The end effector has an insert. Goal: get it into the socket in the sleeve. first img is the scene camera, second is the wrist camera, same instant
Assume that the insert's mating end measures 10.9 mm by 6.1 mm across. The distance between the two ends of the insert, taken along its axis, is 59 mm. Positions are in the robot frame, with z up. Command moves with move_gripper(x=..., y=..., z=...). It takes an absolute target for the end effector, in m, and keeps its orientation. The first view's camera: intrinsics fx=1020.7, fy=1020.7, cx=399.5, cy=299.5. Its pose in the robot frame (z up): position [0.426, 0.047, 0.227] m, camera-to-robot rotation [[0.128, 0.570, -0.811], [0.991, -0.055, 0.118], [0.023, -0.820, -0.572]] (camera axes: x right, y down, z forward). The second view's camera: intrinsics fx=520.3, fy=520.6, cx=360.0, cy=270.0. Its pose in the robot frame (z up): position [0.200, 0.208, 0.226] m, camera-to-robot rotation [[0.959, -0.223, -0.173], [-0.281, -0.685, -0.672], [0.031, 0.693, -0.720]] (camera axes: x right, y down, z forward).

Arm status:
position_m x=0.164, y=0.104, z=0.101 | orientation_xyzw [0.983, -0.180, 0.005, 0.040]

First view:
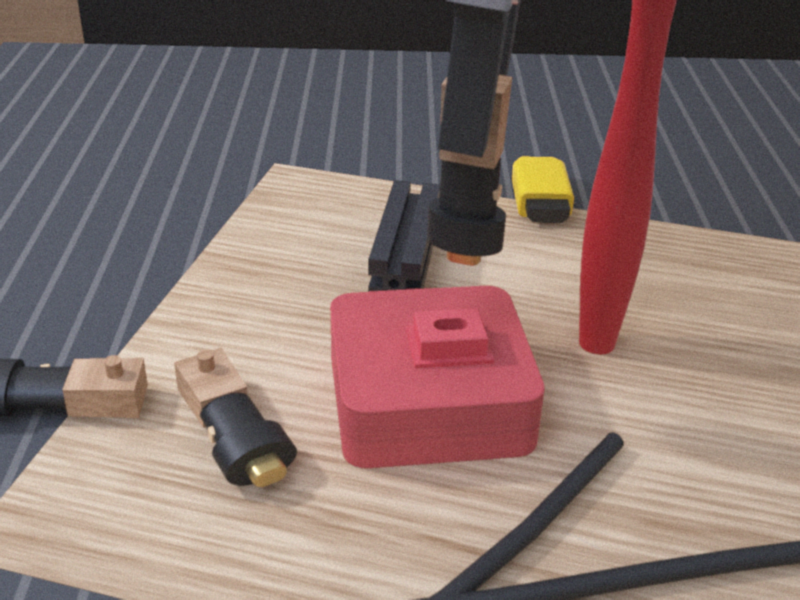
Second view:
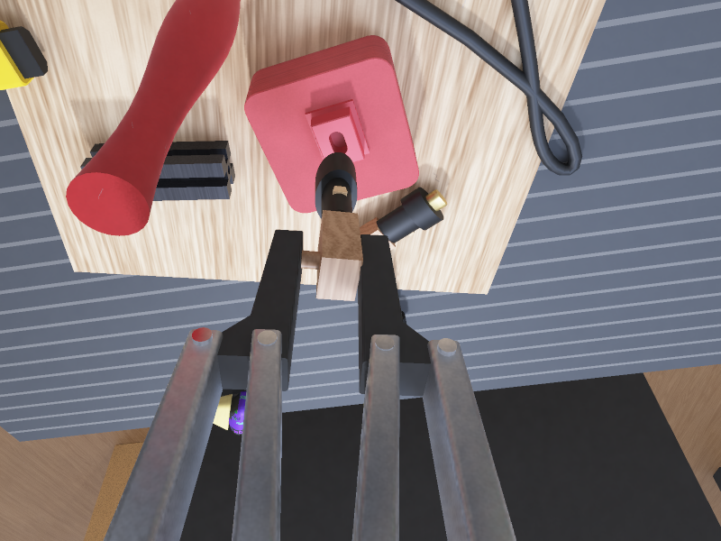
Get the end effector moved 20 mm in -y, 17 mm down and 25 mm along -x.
move_gripper(x=0.139, y=0.084, z=0.084)
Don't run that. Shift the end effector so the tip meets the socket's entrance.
move_gripper(x=0.164, y=0.101, z=0.077)
